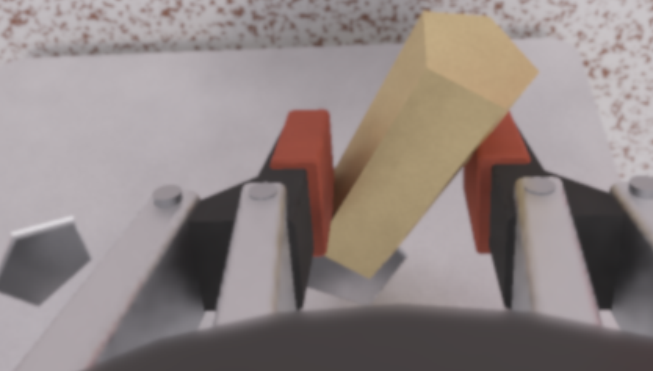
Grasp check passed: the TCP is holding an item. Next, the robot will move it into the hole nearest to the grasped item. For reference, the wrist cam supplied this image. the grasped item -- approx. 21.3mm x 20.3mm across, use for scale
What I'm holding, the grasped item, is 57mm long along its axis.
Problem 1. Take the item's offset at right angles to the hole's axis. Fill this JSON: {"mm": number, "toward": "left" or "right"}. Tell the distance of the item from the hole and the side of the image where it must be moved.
{"mm": 2, "toward": "left"}

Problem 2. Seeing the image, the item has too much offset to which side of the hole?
The right

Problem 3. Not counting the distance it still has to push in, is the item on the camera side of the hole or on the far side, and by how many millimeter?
On the camera side, 4 mm.

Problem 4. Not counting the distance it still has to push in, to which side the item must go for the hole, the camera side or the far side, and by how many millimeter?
To the far side, 4 mm.

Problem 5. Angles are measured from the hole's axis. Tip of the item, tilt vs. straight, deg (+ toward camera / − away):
-5°

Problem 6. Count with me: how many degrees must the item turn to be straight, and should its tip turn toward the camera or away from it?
5 degrees, toward the camera.

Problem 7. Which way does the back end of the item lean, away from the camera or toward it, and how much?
Toward the camera, 5 degrees.

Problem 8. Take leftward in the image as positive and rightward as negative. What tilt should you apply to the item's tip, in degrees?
-23°

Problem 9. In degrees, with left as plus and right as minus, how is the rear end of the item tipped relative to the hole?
-23°

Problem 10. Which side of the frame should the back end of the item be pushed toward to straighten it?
Left
